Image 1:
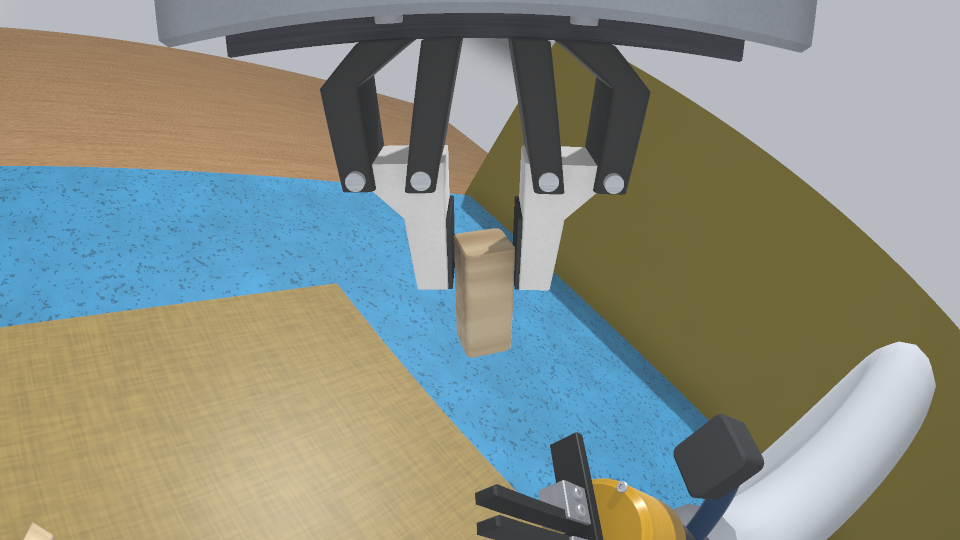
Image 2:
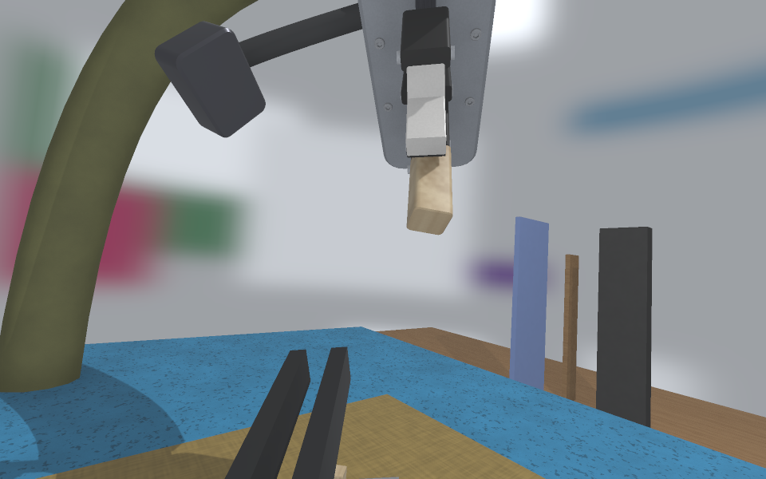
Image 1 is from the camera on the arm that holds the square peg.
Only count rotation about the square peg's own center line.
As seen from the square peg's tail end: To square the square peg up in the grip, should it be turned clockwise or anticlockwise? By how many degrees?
18° clockwise

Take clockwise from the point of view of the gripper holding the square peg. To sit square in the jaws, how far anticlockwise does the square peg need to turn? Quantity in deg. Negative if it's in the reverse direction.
-18

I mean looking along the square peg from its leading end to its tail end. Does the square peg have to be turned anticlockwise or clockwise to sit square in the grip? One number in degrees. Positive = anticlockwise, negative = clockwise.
18
